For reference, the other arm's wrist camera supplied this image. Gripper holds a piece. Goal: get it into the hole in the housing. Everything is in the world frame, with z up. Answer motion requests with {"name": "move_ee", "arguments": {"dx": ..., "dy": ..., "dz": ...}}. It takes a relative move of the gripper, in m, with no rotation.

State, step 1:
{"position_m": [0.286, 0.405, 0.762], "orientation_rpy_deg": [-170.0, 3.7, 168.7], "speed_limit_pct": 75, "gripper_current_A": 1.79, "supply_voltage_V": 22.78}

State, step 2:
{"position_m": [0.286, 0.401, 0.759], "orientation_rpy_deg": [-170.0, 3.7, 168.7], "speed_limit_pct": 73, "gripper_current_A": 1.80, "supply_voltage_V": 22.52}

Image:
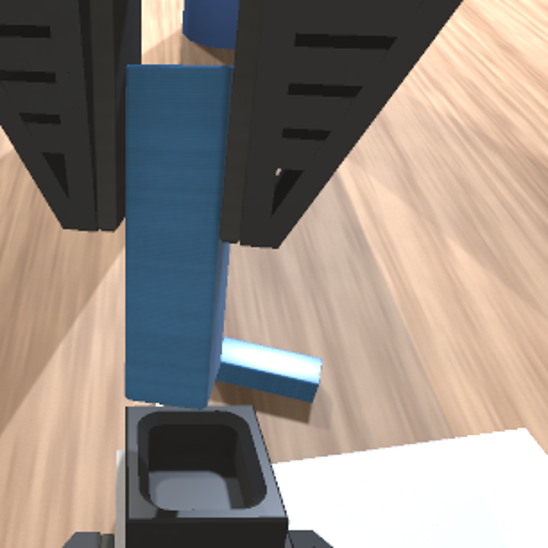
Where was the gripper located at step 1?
[0.286, 0.405, 0.762]
